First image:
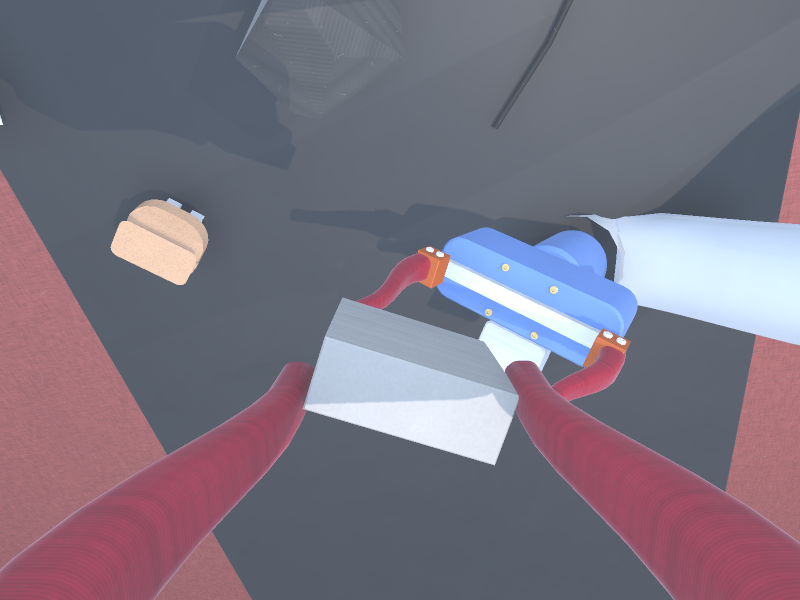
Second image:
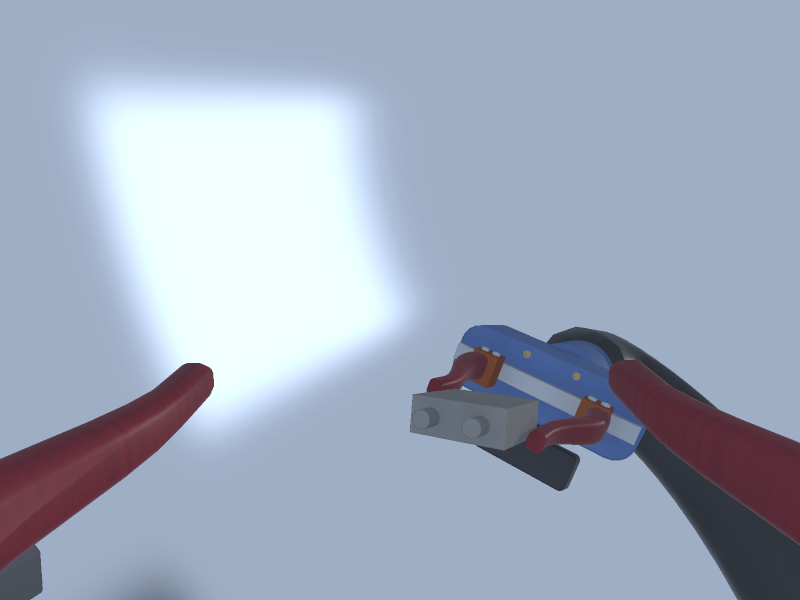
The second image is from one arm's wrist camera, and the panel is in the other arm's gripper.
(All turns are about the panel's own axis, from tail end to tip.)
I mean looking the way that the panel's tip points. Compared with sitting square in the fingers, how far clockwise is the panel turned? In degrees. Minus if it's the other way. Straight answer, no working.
19
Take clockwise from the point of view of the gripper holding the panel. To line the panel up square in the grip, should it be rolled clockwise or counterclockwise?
counterclockwise
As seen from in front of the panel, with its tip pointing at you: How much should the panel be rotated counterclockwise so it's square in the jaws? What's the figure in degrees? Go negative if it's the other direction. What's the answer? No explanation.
-19
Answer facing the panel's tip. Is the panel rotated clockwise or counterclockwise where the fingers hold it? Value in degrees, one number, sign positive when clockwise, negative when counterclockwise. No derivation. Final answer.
-19
